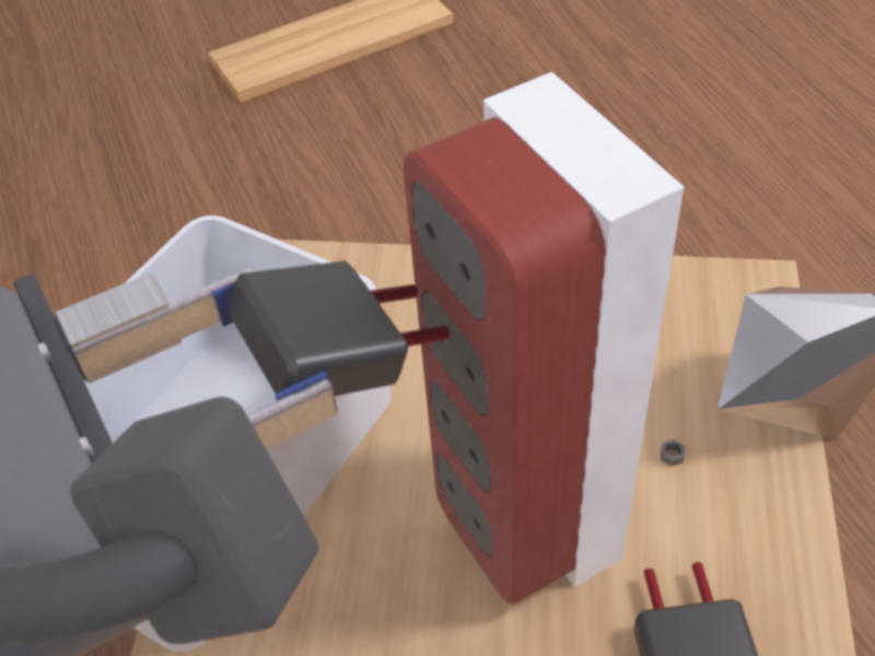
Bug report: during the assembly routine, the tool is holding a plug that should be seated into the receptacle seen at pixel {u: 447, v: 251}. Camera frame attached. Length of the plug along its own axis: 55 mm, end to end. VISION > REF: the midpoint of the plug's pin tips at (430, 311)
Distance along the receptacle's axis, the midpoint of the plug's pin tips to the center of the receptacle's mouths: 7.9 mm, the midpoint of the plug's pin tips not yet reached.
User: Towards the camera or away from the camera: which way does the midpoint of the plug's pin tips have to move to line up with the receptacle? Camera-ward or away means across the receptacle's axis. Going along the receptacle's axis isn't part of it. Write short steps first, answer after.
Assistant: Leading end at (430, 311), receptacle at (447, 251)
Gap along the axis ≈ 7.9 mm
Pushed straight in, it lands at (453, 300)
Its miss has a component of 14.6 px away from the camera
Scale that way ≈ 1.14 px/mm
Offset = 14.6 / 1.14 = 12.8 mm
So: Towards
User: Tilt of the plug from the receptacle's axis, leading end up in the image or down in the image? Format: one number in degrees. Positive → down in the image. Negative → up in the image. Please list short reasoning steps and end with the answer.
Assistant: Leading end at (430, 311)
50 mm back along its center line: (272, 336)
If it were straight, that would be at (274, 384)
The difference has a component of 44.6 px up in the image
At about 3.69 px/mm, that's 44.6 / 3.69 = 12.1 mm
Its tail end leans asin(12.1 / 50) = 14° that way, so its leading end points down in the image
So: +14
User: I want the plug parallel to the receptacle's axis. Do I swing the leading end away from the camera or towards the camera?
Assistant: Towards
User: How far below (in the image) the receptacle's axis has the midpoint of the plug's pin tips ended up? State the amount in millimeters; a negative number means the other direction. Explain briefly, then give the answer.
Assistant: Leading end at (430, 311), receptacle at (447, 251)
Gap along the axis ≈ 7.9 mm
Pushed straight in, it lands at (453, 300)
Its miss has a component of 46.9 px down in the image
Scale that way ≈ 3.49 px/mm
Offset = 46.9 / 3.49 = 13.4 mm
So: +13.4
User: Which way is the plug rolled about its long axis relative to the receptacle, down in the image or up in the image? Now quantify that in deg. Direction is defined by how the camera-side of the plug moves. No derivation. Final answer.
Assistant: 0 deg
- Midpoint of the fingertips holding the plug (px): (294, 337)
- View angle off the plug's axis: 58 deg
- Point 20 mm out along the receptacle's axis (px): (385, 279)
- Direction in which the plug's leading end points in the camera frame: [0.84, -0.14, 0.53]
